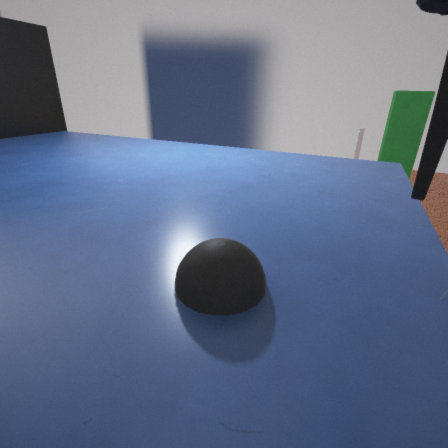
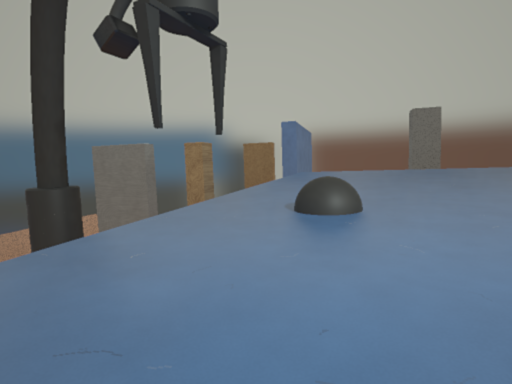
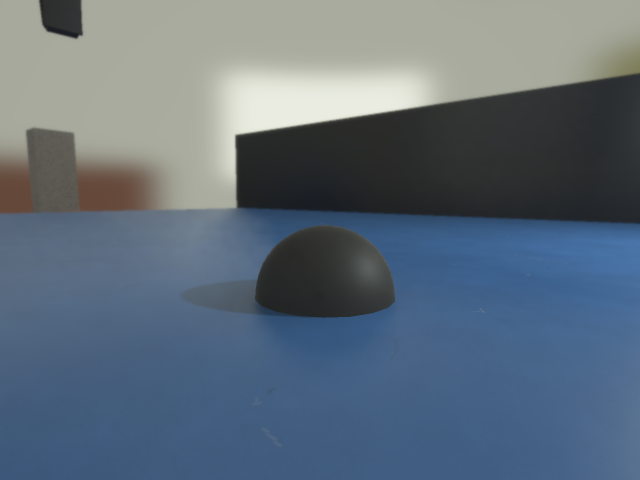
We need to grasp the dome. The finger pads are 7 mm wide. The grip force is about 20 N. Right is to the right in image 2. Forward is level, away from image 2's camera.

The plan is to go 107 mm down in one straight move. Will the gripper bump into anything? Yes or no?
Yes
